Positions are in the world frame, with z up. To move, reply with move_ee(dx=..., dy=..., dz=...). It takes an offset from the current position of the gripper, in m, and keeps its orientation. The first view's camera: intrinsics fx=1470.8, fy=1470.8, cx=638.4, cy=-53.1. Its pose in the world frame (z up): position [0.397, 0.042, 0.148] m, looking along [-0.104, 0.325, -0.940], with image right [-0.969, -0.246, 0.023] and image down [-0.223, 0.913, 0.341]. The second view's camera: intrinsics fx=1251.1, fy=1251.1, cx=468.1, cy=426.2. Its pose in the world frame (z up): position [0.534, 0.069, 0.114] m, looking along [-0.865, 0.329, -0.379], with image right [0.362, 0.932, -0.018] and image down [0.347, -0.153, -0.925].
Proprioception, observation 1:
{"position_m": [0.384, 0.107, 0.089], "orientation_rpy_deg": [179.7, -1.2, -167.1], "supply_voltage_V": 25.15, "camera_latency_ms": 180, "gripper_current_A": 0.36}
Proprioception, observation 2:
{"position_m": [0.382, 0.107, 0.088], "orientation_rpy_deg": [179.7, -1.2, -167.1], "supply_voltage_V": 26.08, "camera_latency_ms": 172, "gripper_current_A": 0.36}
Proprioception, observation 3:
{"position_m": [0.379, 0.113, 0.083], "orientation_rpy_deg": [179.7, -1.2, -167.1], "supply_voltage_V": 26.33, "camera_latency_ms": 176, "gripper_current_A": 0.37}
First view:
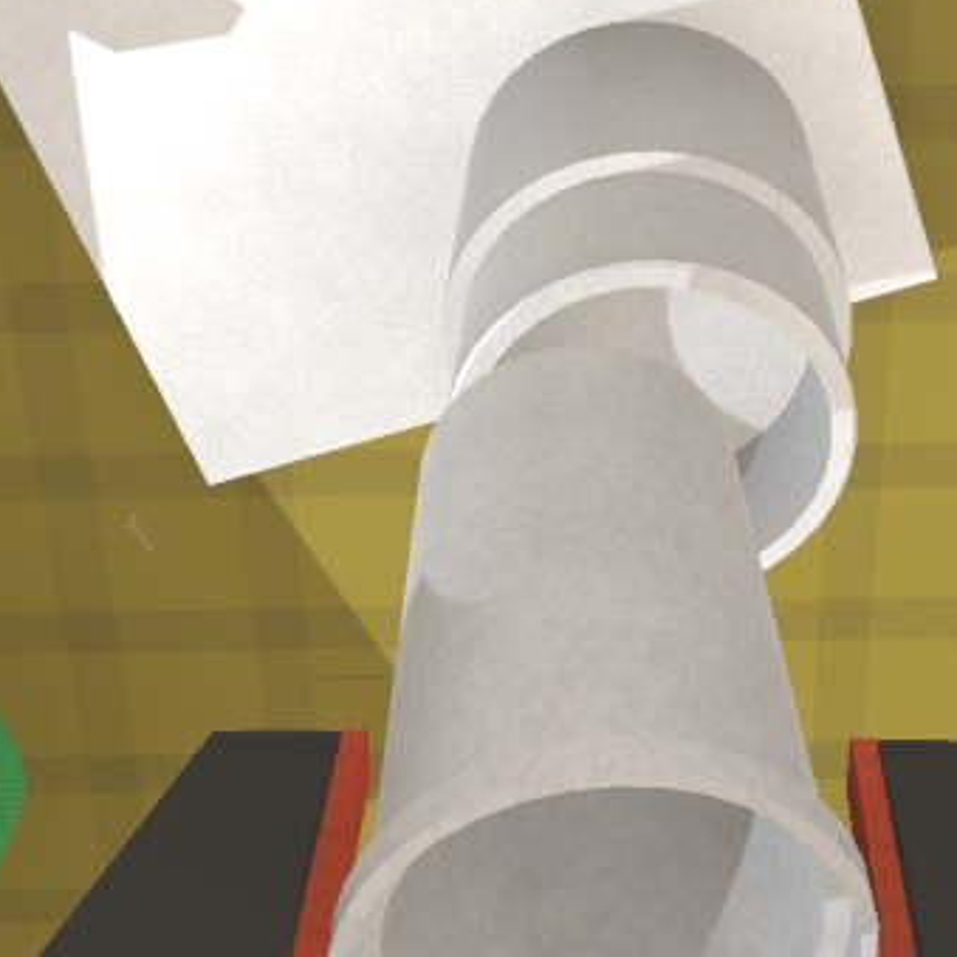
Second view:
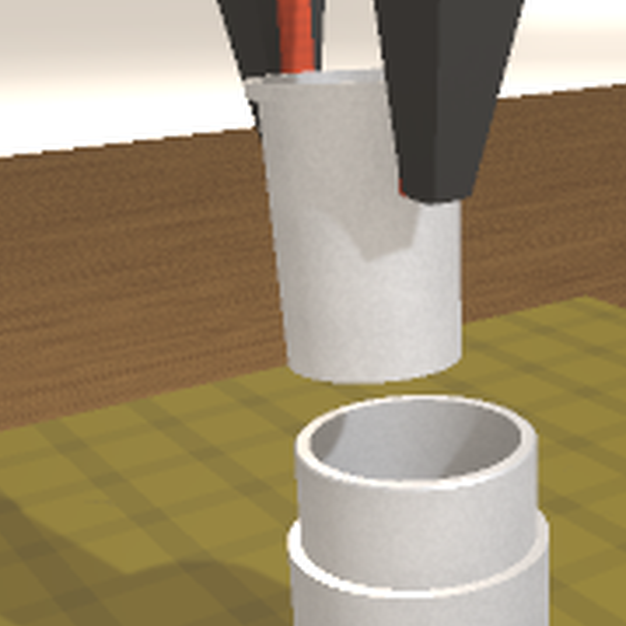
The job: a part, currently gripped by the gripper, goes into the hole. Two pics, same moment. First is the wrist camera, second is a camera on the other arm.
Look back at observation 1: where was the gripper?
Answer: [0.384, 0.107, 0.089]
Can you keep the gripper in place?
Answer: move_ee(dx=0.000, dy=0.000, dz=0.000)
